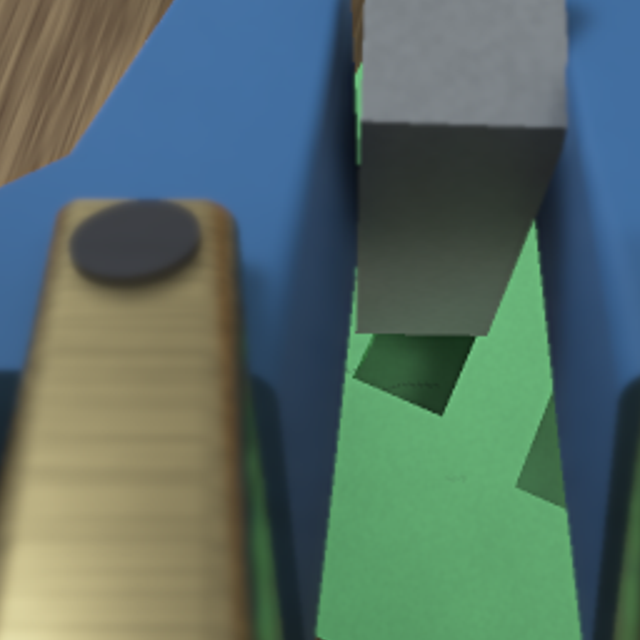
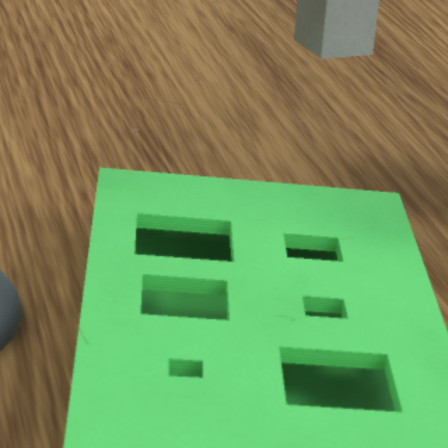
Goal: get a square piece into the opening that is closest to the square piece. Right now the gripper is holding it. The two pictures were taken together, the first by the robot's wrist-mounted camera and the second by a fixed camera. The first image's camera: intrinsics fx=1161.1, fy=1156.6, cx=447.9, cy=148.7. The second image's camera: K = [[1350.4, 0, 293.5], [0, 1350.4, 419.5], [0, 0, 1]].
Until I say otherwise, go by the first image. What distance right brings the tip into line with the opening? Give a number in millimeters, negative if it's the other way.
0.1

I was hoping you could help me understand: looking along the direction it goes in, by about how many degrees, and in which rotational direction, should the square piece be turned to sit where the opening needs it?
23° clockwise

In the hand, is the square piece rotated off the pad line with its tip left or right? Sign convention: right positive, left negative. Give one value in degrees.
-5

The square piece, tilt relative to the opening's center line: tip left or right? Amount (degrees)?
Left, 2 deg

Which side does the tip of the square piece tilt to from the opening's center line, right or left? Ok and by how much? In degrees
Left, 2 deg

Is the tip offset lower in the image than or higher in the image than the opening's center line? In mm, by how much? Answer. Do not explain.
Lower, 3.0 mm
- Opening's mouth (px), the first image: [416, 353]
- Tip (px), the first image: [422, 271]
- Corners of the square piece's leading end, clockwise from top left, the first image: [359, 210], [485, 213], [487, 335], [355, 333]
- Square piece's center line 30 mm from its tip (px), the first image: [452, 107]
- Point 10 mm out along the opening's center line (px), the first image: [418, 329]
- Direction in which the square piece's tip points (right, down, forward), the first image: [-0.08, 0.42, 0.91]
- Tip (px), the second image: [332, 47]
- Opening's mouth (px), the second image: [313, 247]
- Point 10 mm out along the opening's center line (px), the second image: [319, 199]
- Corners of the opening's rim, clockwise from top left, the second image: [283, 233], [338, 237], [343, 261], [287, 257]
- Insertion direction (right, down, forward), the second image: [-0.12, 0.84, 0.53]
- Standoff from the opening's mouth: 38.3 mm
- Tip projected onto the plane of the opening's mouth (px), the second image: [306, 240]
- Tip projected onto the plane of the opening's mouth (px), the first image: [415, 379]
